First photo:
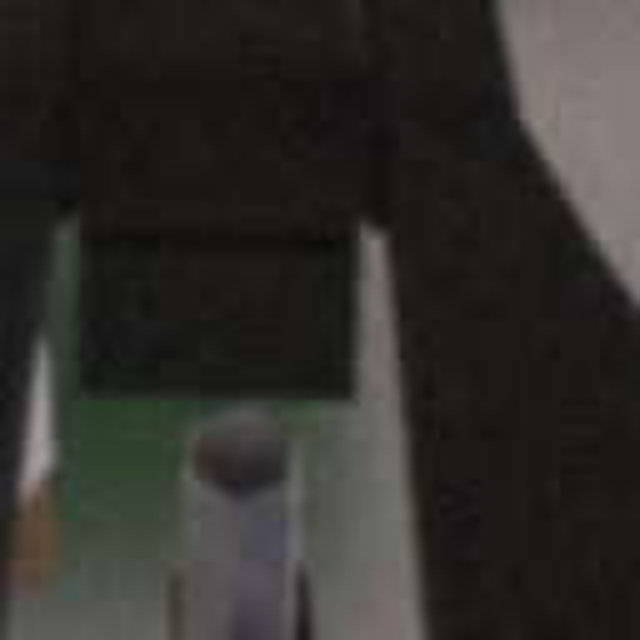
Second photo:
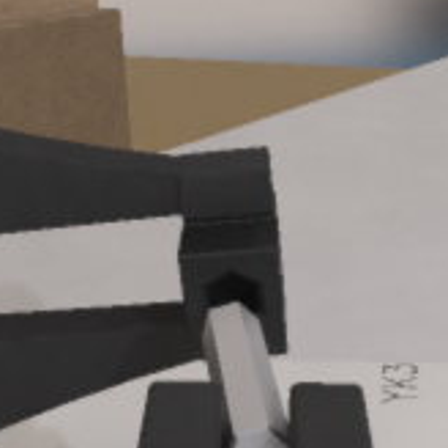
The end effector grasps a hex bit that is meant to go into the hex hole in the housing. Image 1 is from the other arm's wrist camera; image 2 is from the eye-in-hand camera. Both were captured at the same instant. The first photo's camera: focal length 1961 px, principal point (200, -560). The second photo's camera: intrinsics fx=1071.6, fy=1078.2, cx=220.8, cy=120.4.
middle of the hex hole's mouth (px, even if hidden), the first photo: (218, 316)
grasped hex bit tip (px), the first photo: (242, 452)
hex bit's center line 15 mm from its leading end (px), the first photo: (238, 608)
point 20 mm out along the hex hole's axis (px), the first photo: (214, 566)
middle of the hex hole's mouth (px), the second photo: (232, 302)
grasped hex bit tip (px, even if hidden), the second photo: (229, 326)
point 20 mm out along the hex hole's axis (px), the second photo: (229, 371)
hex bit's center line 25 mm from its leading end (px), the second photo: (251, 423)
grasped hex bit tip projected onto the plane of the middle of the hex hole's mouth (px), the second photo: (231, 292)
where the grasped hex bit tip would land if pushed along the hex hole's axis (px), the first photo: (244, 317)
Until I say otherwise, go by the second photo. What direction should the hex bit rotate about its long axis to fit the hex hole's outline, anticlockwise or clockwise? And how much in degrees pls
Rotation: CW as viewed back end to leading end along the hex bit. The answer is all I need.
anticlockwise, 21°
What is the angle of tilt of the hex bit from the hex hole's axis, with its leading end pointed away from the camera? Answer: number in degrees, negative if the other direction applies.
+1
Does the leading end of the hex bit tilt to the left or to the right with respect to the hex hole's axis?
left
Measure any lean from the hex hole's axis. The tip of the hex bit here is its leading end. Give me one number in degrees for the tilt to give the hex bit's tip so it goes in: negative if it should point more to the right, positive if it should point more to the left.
-8°
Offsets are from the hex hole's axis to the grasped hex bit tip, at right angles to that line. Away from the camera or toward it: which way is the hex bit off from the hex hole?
toward
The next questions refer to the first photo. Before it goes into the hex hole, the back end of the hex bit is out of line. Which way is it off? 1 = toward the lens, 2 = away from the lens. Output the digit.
2
